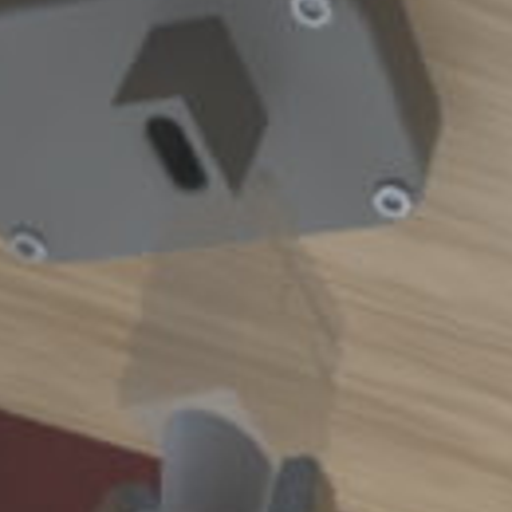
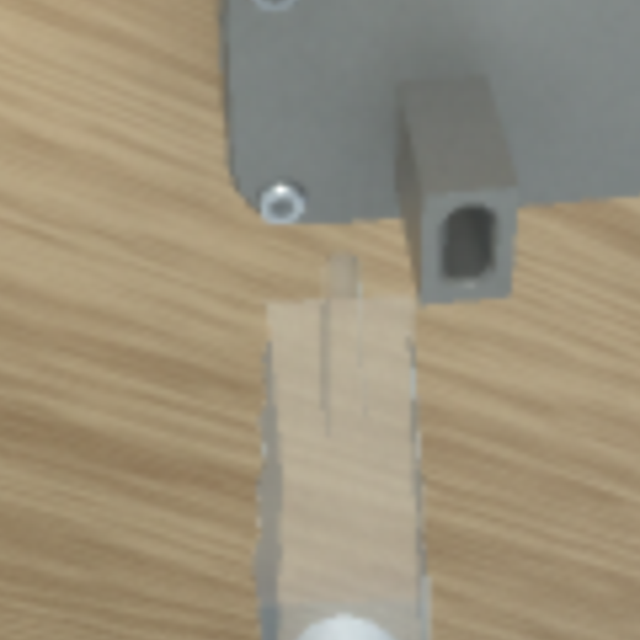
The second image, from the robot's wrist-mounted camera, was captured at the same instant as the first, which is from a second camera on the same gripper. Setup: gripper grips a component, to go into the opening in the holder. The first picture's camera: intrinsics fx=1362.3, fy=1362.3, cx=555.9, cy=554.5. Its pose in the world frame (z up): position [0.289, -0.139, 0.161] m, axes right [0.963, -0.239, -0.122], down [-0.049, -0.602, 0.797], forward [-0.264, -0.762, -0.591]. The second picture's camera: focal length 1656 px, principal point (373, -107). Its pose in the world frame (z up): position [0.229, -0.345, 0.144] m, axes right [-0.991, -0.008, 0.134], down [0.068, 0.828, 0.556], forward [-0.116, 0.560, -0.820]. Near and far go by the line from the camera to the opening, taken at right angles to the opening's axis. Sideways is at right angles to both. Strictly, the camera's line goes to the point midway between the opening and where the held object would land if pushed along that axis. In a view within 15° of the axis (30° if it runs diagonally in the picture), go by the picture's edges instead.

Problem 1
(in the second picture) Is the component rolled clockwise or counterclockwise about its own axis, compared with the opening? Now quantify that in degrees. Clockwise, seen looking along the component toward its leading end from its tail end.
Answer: 2° counterclockwise

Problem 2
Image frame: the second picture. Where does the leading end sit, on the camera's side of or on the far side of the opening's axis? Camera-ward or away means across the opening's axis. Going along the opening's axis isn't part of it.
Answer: camera's side

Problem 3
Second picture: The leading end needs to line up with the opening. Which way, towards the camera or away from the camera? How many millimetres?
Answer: 5.1 mm away

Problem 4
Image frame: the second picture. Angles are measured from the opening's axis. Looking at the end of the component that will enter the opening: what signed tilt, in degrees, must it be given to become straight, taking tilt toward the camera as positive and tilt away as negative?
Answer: 4°

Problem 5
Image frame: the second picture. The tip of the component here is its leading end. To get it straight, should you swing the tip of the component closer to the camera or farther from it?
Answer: closer

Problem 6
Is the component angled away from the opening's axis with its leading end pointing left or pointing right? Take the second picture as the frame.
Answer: right

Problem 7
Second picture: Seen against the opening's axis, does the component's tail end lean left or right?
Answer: left

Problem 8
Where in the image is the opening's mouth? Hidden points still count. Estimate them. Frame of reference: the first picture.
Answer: (174, 155)

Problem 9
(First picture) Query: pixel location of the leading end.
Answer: (271, 196)

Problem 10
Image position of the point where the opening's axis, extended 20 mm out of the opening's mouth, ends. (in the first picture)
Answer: (123, 267)

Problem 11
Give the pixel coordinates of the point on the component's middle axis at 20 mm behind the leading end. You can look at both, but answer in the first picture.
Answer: (248, 318)

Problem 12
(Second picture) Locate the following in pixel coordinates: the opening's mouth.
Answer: (468, 247)

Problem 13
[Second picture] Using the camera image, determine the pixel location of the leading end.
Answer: (343, 287)

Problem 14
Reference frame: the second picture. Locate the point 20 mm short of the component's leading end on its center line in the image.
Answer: (344, 461)

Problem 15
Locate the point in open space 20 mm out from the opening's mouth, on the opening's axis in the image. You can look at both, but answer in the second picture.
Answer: (509, 412)

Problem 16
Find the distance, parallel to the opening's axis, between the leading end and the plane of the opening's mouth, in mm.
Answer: 6.4 mm

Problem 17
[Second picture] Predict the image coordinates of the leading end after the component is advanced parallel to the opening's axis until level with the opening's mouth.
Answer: (335, 238)

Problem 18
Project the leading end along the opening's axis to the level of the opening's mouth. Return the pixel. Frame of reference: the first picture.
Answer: (284, 162)

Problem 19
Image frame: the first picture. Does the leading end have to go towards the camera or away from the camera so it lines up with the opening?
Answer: away

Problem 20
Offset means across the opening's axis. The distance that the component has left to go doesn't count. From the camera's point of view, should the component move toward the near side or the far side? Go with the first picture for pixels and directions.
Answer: Toward the far side.
